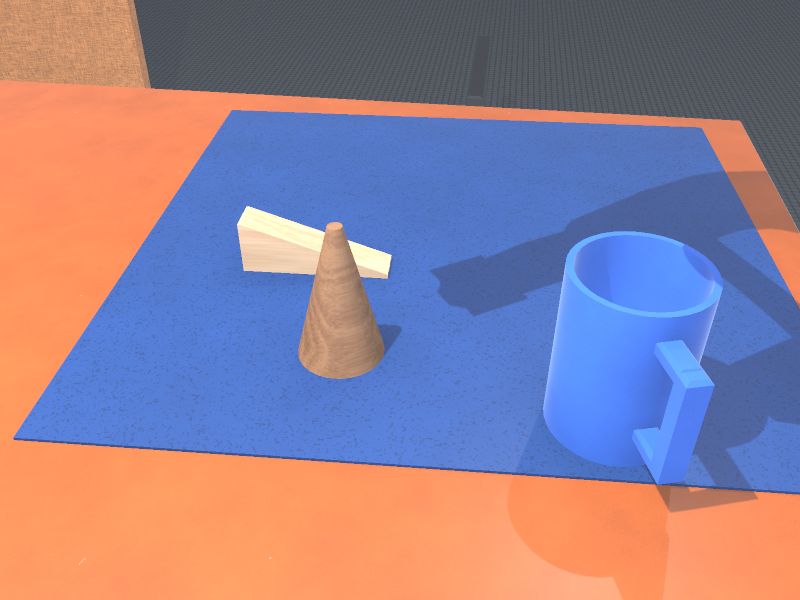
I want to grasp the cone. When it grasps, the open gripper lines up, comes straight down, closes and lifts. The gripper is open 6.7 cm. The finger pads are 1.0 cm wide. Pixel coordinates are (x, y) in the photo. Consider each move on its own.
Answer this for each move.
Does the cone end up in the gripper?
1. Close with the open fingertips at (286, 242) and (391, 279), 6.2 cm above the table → Yes.
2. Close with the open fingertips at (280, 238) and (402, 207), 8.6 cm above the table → No.
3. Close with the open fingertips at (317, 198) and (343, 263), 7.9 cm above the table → Yes.
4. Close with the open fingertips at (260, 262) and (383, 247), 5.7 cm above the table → No.
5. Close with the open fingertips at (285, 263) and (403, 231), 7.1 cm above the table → Yes.
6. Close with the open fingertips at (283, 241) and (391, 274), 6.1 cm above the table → Yes.
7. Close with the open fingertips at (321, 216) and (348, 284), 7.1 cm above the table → Yes.
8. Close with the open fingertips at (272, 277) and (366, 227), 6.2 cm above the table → No.
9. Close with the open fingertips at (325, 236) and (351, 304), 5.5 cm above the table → Yes.
